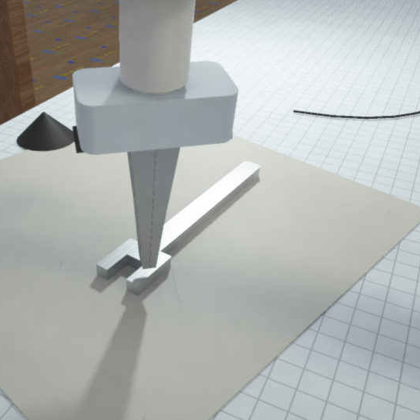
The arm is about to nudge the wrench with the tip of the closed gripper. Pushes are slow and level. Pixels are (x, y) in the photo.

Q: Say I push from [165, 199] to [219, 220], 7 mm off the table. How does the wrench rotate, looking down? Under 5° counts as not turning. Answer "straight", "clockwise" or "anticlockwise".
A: clockwise
